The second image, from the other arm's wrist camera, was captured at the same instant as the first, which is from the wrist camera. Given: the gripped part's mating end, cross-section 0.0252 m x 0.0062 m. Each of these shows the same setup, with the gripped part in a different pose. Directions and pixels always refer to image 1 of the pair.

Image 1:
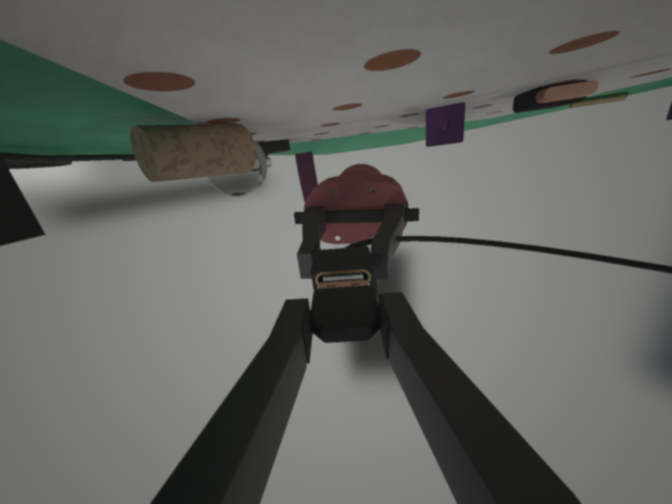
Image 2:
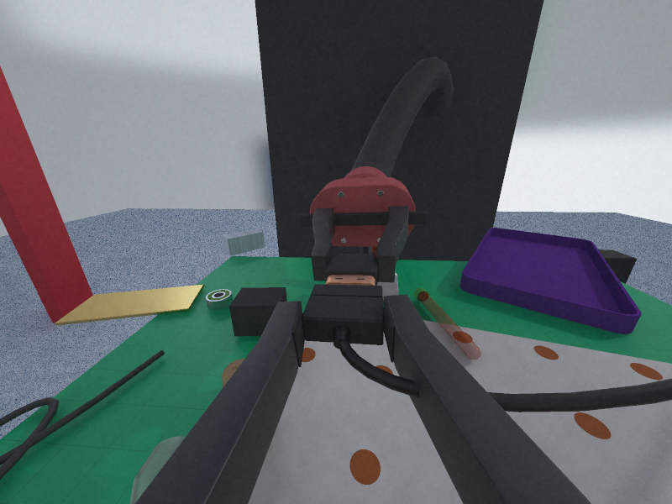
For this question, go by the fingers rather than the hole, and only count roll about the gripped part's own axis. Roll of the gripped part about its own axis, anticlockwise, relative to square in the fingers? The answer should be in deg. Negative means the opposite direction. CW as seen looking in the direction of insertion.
0
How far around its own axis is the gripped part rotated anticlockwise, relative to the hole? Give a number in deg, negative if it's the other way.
0
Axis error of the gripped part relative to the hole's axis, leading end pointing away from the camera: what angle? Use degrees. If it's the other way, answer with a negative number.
0
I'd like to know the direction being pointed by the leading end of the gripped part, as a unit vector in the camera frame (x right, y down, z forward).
[0.00, -0.44, 0.90]
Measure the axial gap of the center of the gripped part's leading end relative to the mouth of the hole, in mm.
6.8 mm

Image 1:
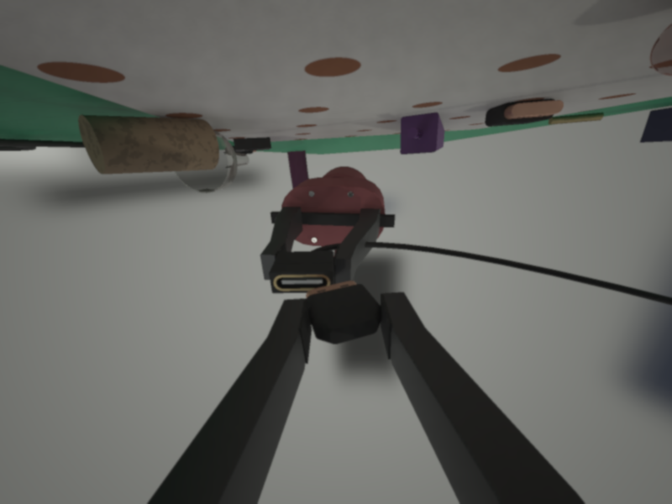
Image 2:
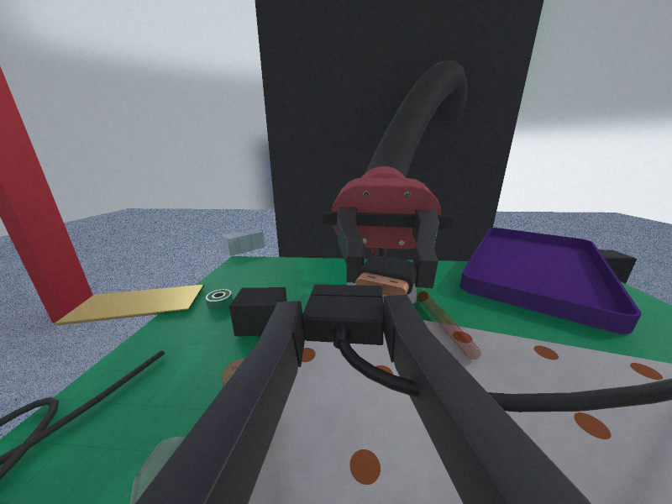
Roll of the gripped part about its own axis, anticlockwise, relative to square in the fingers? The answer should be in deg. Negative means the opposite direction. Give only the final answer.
+1
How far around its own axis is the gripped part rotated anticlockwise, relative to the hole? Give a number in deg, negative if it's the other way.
+3
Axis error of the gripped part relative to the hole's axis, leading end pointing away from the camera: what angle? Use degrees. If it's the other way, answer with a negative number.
+8
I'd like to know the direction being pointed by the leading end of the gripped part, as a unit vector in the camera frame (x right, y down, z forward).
[-0.28, -0.34, 0.90]
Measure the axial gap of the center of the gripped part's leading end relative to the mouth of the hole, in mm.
5.7 mm

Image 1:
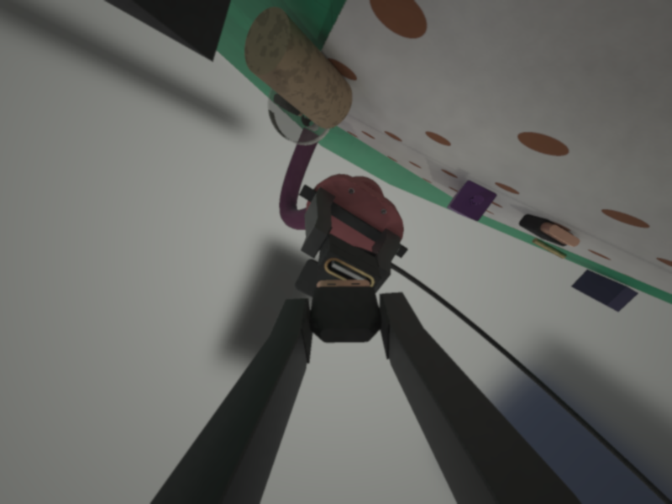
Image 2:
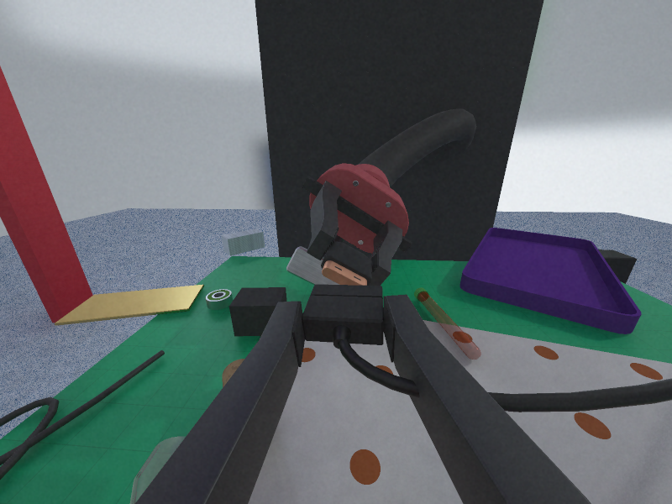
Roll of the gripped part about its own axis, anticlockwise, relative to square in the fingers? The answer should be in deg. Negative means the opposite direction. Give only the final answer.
-4
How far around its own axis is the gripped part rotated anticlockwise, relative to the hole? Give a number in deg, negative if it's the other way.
+31
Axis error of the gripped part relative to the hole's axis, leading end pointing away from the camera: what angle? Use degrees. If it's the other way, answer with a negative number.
-2
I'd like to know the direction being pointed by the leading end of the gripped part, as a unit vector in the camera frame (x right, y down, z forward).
[-0.01, -0.47, 0.88]
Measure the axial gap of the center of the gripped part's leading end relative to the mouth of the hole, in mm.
9.3 mm
